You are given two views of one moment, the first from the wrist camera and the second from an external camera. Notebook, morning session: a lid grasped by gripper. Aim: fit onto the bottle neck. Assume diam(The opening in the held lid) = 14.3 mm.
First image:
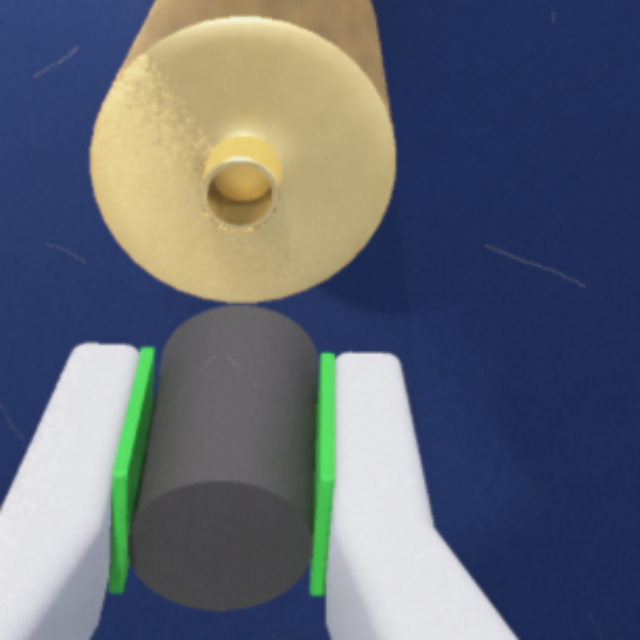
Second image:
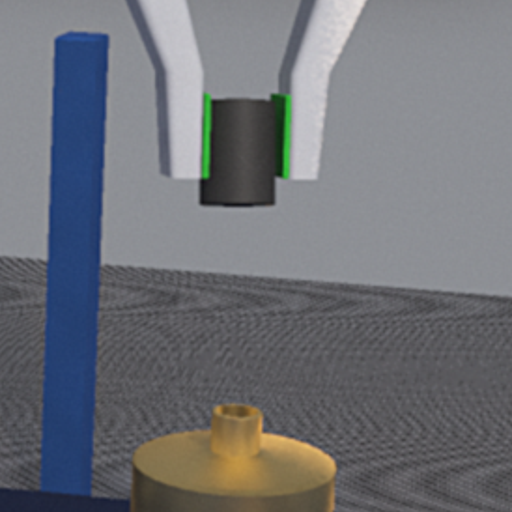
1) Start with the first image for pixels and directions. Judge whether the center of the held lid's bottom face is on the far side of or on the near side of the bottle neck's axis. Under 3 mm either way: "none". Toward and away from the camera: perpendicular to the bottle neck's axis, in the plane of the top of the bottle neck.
none
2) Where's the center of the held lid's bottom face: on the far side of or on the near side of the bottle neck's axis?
Near side
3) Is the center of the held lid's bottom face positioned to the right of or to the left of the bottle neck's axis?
Right
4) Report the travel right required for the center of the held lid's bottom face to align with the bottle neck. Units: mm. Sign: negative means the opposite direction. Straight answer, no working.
-3.3
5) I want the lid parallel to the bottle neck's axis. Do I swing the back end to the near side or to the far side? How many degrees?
Near side, 13°
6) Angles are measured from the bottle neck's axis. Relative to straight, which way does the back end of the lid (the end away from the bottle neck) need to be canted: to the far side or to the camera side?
Camera side
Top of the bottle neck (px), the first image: [239, 195]
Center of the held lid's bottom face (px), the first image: [240, 364]
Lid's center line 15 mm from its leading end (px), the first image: [229, 468]
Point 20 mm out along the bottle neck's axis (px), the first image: [230, 252]
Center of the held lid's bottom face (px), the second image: [237, 205]
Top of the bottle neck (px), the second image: [237, 411]
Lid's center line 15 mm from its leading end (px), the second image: [237, 142]
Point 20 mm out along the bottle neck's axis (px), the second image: [241, 332]
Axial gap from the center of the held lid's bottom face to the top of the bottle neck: 52.0 mm
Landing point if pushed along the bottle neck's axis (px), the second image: [225, 413]
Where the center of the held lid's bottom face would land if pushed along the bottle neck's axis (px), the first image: [262, 186]
